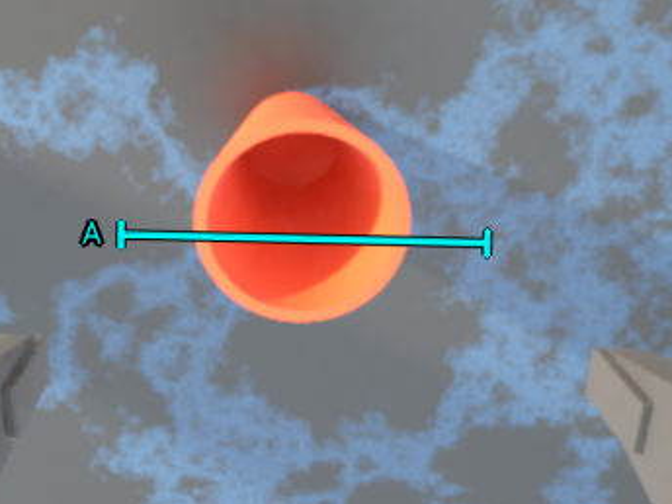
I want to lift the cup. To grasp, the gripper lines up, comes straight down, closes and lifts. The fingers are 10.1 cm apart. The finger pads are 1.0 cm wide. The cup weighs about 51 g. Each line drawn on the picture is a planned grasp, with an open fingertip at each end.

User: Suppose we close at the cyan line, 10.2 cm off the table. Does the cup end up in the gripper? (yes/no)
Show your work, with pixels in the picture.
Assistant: Open fingertips: [121, 234] and [487, 243]
Way in: clear.
Between the pads: nothing. They close 0.5 cm short of it.
Answer: no
